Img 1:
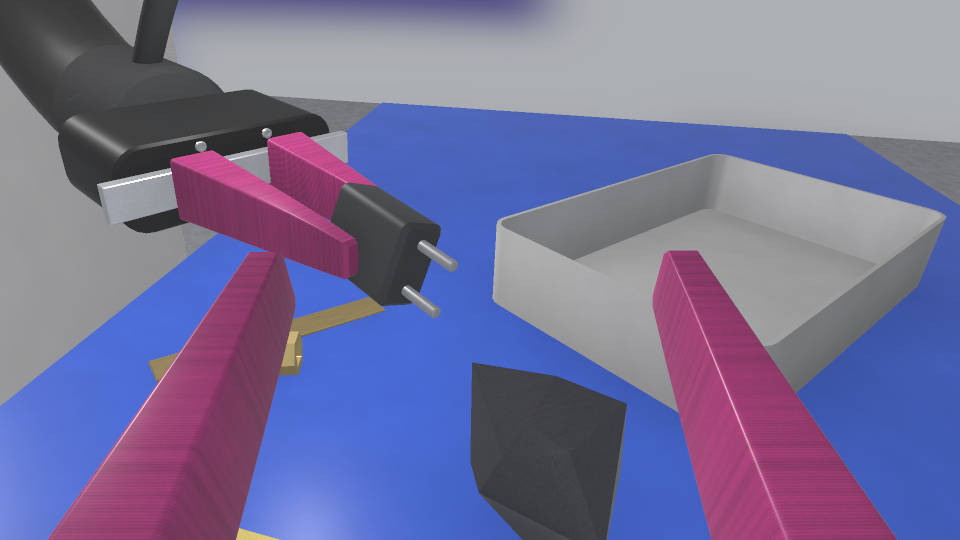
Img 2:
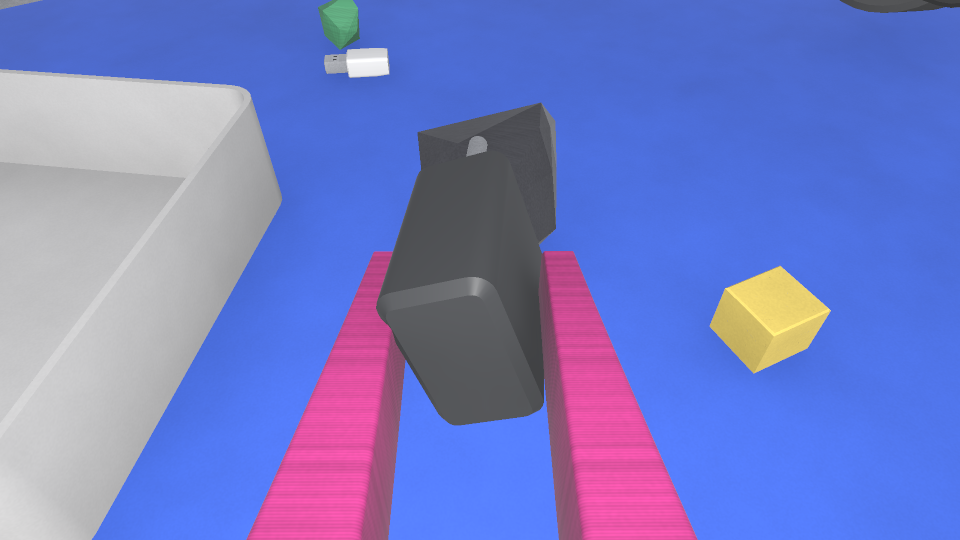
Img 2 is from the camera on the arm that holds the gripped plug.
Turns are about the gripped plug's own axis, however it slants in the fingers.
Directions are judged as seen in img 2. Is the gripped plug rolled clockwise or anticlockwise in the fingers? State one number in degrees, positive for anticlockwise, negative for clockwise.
19
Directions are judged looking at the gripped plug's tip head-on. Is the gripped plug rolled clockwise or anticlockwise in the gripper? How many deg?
Clockwise, 19 degrees
